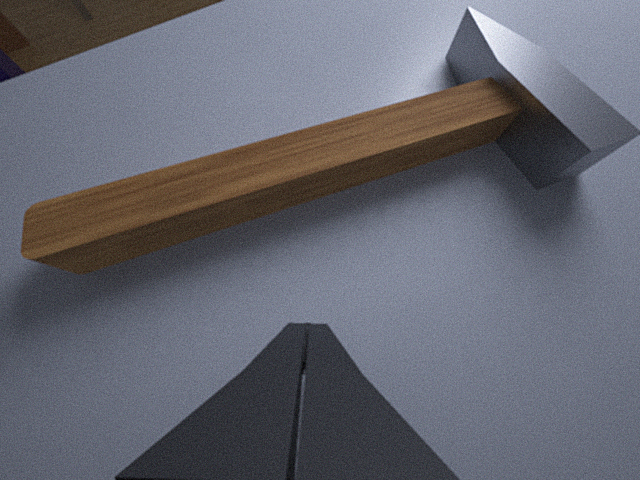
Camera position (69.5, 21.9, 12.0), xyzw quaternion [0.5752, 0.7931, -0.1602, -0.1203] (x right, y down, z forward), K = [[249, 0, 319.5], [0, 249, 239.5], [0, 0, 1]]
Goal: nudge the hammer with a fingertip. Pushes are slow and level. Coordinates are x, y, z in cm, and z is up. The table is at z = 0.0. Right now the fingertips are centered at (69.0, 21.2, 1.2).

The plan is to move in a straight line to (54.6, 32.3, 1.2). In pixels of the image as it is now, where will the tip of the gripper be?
(570, 138)

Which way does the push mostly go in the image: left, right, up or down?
right

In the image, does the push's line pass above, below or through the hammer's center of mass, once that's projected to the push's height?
Below it

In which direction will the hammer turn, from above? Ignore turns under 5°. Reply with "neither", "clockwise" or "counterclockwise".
counterclockwise
